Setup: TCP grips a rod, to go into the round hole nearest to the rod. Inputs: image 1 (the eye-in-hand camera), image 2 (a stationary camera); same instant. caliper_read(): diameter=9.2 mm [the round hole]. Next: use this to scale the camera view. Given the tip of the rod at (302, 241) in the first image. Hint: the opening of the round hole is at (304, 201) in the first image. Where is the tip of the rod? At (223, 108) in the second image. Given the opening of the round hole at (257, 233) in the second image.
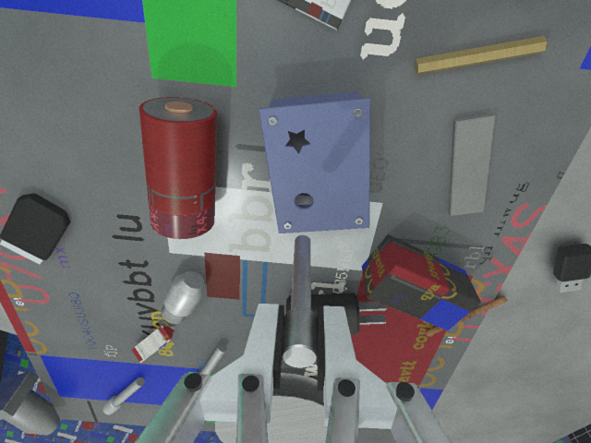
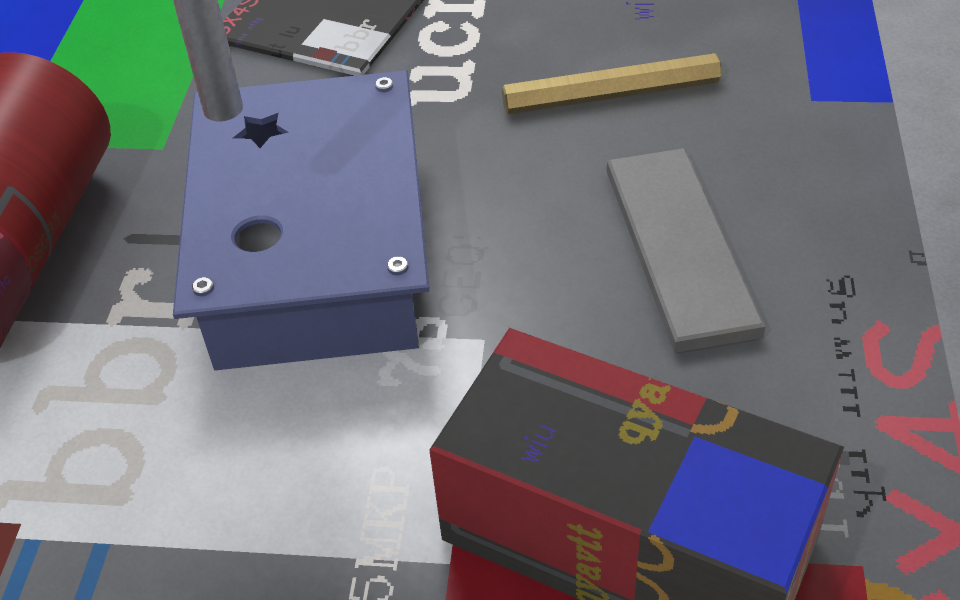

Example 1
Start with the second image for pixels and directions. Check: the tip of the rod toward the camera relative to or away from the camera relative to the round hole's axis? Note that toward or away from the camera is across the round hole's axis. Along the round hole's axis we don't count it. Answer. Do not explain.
toward

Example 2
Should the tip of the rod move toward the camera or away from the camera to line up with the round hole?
away

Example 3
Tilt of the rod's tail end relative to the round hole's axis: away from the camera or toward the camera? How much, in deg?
0.0 deg

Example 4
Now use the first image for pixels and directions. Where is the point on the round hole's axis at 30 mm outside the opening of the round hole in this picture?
(302, 237)

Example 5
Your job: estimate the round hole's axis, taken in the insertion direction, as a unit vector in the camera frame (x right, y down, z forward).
[0.04, -0.57, 0.82]

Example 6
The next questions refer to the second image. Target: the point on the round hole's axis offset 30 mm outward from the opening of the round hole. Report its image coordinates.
(225, 112)

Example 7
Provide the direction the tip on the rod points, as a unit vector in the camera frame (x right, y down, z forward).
[0.05, 0.68, 0.74]

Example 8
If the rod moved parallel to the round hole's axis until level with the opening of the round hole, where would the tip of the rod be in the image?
(256, 236)

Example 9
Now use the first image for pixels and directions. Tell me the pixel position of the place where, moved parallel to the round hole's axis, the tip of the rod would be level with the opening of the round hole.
(303, 203)
